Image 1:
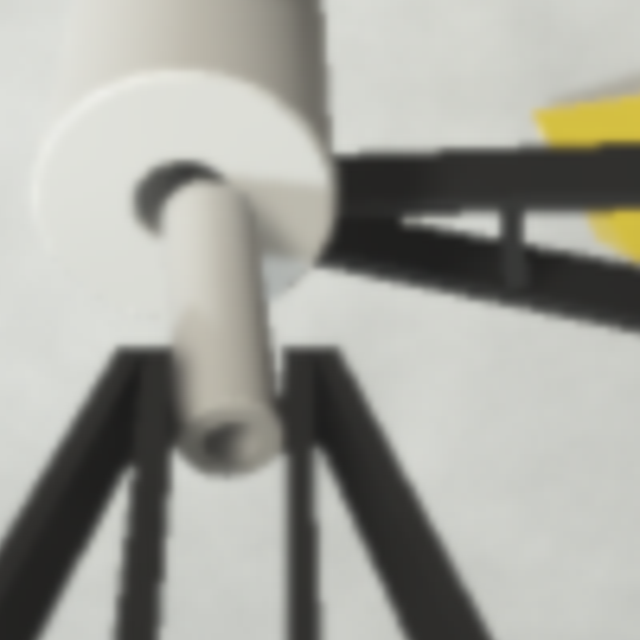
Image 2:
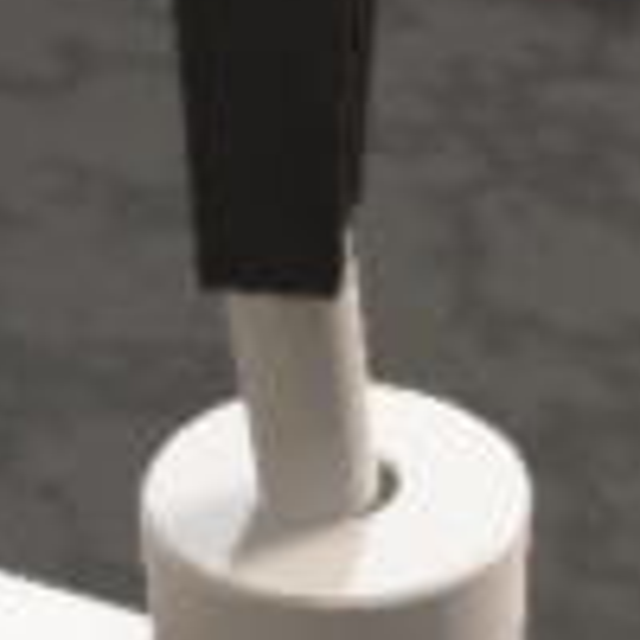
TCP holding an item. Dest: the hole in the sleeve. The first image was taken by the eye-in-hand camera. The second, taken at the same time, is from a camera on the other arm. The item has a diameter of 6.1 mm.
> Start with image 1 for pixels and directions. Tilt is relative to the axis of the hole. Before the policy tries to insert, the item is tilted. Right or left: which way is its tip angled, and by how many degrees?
Left, 6 degrees
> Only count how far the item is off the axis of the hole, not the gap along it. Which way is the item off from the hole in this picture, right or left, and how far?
Right, 1.6 mm
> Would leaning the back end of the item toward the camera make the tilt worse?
No
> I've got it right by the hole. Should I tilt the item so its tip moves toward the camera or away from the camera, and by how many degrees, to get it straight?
Tip away from the camera, 4°
